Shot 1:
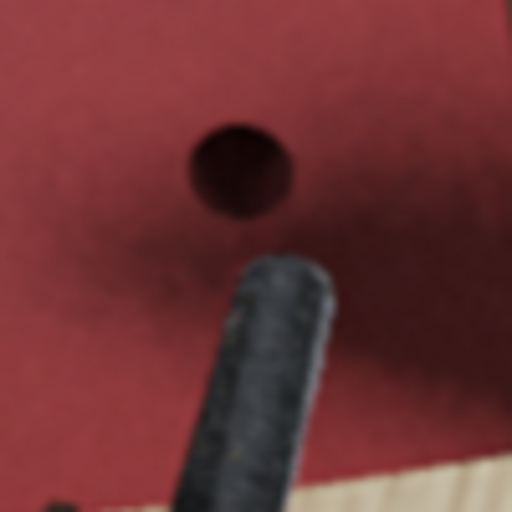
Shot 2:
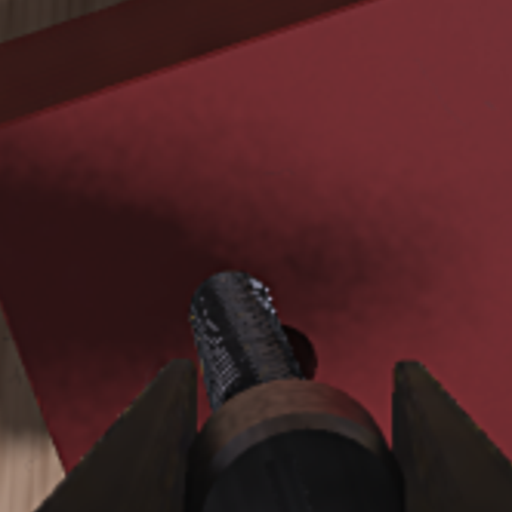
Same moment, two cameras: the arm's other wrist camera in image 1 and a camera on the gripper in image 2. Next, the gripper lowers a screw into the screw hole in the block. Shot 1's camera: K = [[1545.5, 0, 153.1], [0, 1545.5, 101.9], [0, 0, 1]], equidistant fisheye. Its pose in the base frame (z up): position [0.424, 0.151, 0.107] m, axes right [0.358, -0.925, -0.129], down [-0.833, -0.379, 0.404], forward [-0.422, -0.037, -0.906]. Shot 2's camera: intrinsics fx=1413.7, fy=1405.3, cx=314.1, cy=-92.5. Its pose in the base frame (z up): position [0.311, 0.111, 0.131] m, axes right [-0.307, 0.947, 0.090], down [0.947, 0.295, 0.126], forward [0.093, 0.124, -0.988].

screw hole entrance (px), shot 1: (240, 172)
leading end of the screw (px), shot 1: (284, 293)
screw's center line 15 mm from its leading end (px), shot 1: (254, 409)
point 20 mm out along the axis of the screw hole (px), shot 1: (217, 301)
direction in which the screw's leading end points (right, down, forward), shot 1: [0.21, -0.46, 0.86]
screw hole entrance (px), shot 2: (274, 364)
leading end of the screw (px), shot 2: (229, 309)
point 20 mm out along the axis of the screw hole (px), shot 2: (288, 467)
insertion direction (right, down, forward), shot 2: [-0.09, -0.13, 0.99]
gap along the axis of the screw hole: 5 mm
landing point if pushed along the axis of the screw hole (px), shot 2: (227, 290)
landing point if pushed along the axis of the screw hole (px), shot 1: (287, 264)

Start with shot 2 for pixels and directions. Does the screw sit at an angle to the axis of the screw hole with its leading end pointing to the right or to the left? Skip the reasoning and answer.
left

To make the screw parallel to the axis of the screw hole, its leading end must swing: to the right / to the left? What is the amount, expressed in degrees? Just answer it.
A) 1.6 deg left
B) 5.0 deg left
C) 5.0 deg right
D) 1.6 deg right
C

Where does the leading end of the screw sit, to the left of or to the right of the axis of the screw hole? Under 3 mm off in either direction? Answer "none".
left

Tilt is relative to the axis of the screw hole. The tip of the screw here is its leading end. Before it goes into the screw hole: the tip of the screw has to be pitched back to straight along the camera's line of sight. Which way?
Toward the lens

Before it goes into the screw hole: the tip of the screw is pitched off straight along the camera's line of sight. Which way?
Away from the lens

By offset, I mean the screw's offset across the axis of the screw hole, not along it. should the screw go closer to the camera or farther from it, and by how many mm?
farther from the camera, 8 mm

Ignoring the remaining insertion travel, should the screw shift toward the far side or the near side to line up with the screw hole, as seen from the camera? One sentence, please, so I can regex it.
It should shift toward the far side.

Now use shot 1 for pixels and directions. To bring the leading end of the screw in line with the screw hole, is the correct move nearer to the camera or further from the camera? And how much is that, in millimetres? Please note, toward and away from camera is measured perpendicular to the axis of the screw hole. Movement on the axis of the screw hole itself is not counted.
nearer, 8 mm

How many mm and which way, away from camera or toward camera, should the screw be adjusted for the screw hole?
8 mm toward the camera.
